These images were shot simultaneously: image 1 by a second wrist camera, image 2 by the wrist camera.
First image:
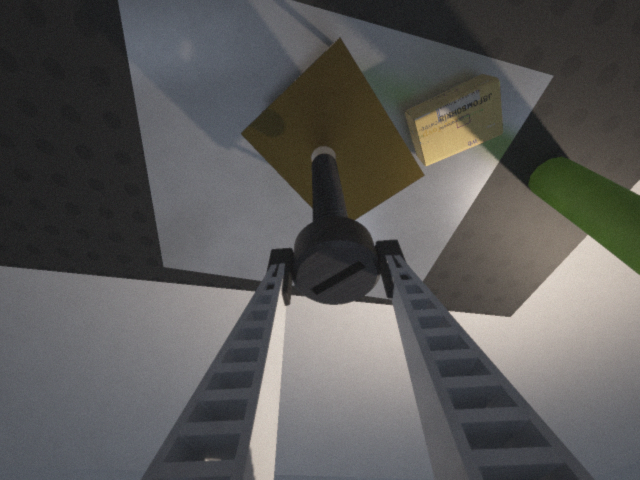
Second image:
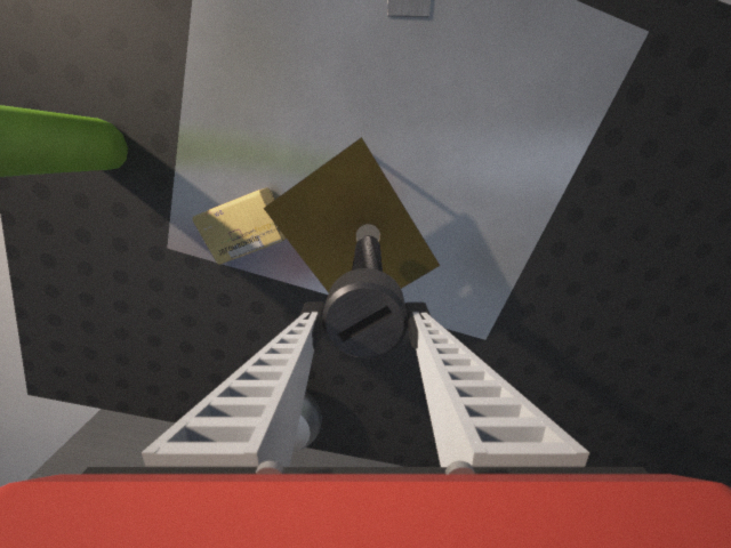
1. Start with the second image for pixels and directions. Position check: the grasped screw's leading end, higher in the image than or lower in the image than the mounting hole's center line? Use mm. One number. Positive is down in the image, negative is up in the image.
3
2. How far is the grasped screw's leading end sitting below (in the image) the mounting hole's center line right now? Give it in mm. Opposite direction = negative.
3
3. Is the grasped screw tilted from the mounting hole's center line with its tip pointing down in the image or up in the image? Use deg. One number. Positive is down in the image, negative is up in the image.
0
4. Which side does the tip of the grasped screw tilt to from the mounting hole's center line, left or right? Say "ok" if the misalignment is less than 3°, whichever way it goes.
ok
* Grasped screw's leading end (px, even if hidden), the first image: [324, 165]
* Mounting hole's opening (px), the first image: [323, 158]
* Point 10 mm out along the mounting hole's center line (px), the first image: [323, 163]
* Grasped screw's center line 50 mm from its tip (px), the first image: [327, 195]
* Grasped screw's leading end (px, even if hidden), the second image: [368, 246]
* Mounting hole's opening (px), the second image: [368, 236]
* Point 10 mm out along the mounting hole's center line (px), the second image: [368, 239]
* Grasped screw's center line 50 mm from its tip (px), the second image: [367, 267]
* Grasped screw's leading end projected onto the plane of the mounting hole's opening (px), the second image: [367, 239]
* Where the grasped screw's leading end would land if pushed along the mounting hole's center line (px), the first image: [323, 154]
